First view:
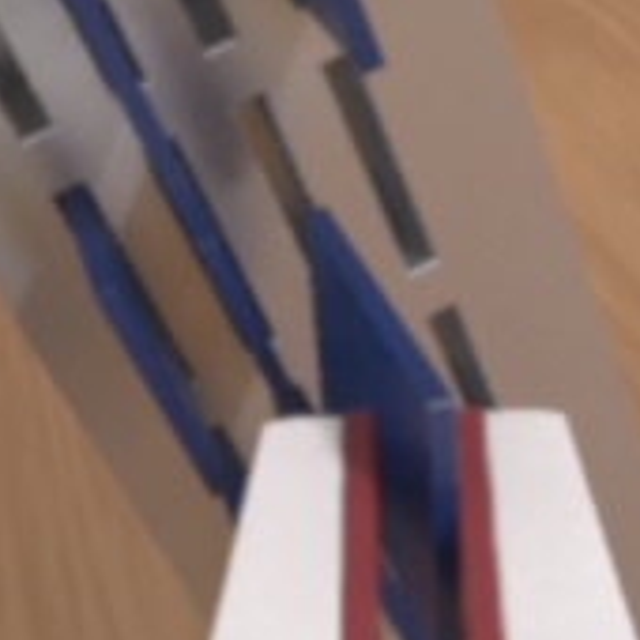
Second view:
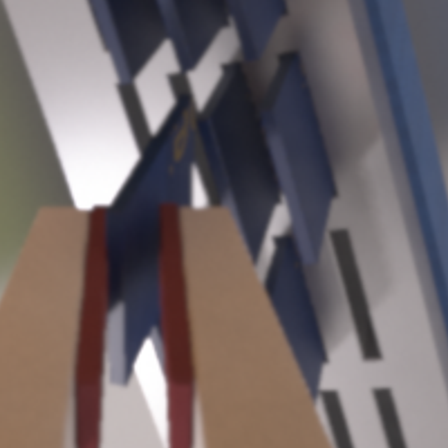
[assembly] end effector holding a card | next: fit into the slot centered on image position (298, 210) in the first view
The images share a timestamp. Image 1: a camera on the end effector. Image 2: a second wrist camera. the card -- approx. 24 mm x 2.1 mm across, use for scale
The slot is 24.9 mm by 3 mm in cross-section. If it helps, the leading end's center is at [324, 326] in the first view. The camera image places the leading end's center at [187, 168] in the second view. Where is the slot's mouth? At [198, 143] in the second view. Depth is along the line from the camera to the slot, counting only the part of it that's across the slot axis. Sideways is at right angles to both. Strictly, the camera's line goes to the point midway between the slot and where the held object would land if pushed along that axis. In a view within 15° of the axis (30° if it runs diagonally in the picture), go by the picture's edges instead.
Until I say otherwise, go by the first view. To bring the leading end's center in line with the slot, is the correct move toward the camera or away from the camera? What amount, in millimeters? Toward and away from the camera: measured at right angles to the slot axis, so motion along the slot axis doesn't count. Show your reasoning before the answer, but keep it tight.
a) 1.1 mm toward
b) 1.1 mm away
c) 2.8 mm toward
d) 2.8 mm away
The first view: leading end at [324, 326], slot at [298, 210]
The second view: leading end at [187, 168], slot at [198, 143]
Let g be the gap along the axis, d the offset away from the first view's camera, and s the offset to the right in the first view
s ≈ -3.5 mm
In the first view it looks 10.0 mm out along the axis: 0.5 g + 0.87 d + 0.02 s = 10.0
In the second view it looks 3.9 mm out along the axis: 0.51 g - 0.59 d + 0.62 s = 3.9
Solving: g = 15.2 mm, d = 2.8 mm
Answer: c

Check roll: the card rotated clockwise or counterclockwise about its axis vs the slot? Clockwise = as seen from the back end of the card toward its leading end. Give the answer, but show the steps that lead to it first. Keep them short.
Across its leading end, its midline runs from [312, 328] to [335, 323]
Matched to the slot, that would run from [313, 331] to [334, 320]
So it's rolled about 17° clockwise
Answer: clockwise

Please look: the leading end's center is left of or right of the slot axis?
left
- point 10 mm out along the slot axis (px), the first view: [327, 256]
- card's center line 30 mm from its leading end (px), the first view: [437, 523]
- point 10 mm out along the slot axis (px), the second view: [182, 173]
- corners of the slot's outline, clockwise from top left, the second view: [167, 75], [185, 71], [228, 209], [211, 211]
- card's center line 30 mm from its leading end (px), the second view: [121, 292]
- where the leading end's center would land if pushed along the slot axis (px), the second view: [211, 123]
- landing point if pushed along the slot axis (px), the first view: [280, 250]
